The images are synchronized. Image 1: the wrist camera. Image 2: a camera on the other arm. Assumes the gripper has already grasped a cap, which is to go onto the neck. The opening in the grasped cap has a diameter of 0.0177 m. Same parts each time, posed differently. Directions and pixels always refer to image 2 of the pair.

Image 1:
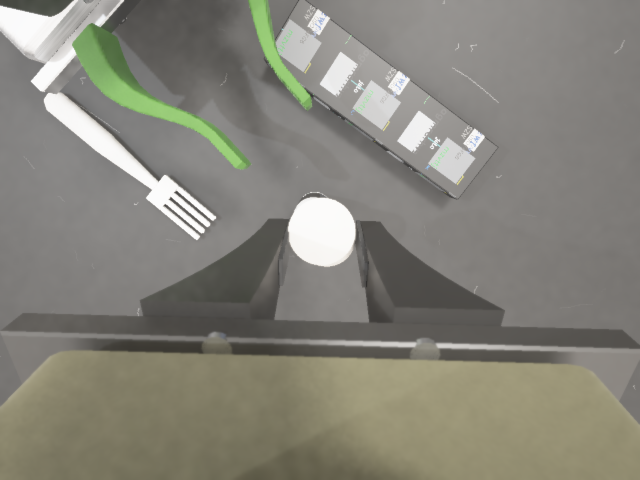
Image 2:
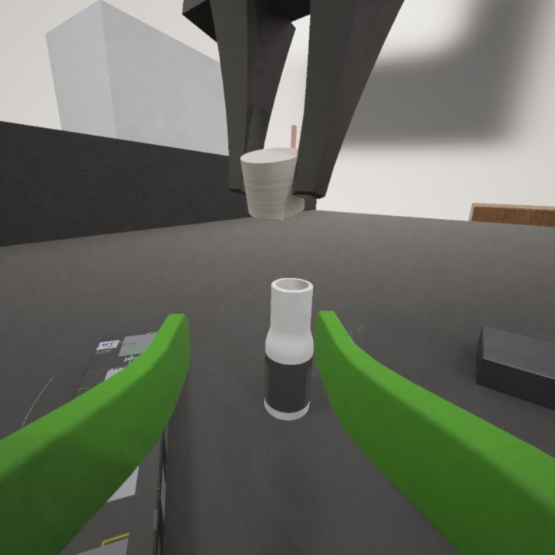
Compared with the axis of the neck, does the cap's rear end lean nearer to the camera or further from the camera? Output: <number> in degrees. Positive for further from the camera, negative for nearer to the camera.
-18

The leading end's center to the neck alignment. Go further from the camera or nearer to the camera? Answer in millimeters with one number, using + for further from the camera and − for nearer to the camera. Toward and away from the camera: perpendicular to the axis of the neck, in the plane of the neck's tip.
-2

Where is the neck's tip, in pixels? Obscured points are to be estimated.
(292, 284)

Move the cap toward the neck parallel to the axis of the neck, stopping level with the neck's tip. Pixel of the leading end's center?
(274, 282)

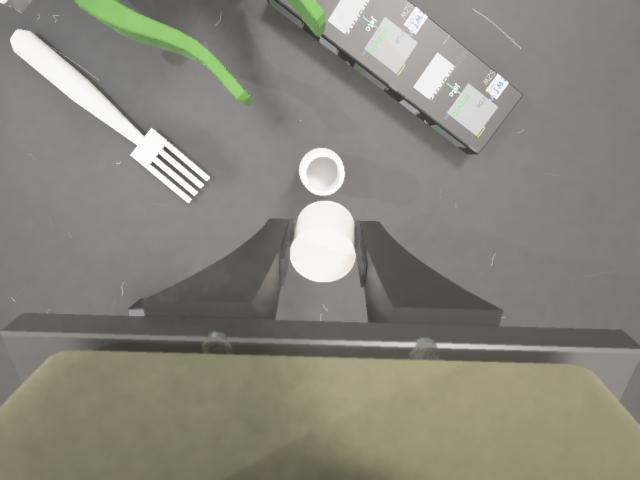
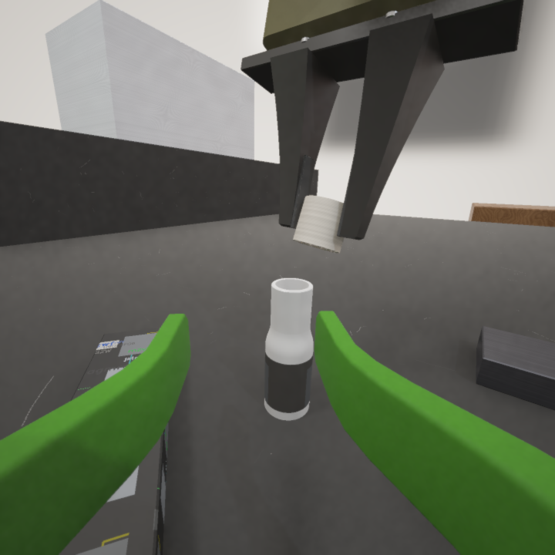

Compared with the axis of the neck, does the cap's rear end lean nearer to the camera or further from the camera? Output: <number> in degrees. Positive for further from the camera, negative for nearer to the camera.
13

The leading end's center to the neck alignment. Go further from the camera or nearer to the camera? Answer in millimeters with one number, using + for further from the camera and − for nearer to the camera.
-16

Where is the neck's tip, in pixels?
(292, 284)

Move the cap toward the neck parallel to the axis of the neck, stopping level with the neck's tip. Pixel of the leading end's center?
(313, 274)
